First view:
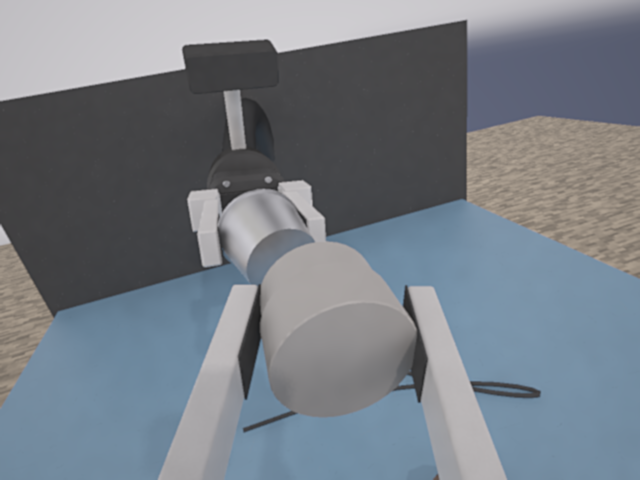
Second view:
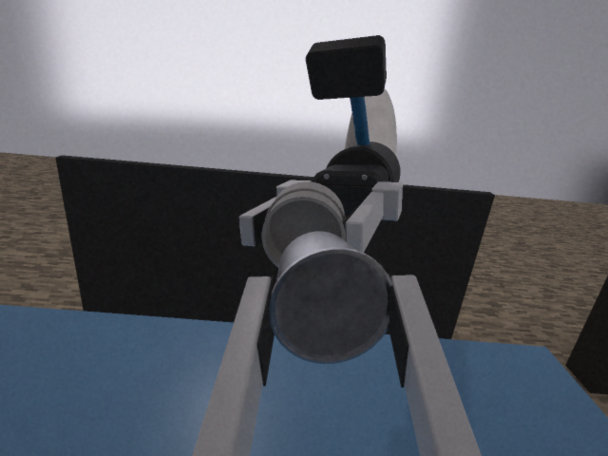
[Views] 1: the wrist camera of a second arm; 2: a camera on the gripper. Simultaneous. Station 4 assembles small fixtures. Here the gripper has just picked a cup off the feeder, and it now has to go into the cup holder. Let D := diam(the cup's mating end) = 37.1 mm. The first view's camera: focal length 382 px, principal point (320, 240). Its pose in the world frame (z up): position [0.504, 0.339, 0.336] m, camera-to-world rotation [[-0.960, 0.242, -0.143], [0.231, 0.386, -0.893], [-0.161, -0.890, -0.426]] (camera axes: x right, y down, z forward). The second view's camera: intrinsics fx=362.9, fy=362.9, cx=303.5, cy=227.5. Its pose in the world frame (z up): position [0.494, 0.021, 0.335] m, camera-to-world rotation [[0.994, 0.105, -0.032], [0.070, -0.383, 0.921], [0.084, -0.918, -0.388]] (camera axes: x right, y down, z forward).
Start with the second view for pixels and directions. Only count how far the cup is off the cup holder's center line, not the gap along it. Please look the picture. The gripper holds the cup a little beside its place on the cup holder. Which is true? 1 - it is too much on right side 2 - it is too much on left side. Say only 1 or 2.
1
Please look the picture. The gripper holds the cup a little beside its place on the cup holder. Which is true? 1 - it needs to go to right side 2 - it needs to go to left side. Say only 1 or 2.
2
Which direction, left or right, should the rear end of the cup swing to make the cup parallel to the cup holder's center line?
Left
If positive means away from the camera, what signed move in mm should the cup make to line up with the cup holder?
-3.2 mm
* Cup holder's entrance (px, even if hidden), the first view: (317, 292)
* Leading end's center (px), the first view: (284, 263)
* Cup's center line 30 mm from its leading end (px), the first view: (265, 237)
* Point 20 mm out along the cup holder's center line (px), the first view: (306, 266)
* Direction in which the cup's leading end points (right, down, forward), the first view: [0.42, 0.43, -0.80]
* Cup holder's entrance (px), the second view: (303, 237)
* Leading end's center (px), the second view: (317, 267)
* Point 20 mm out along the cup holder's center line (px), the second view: (300, 250)
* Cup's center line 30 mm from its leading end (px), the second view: (329, 297)
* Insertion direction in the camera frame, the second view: [0.06, -0.29, 0.95]
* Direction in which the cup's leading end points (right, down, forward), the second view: [-0.12, -0.30, 0.95]
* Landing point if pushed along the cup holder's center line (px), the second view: (318, 245)
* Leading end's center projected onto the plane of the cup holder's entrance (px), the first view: (297, 304)
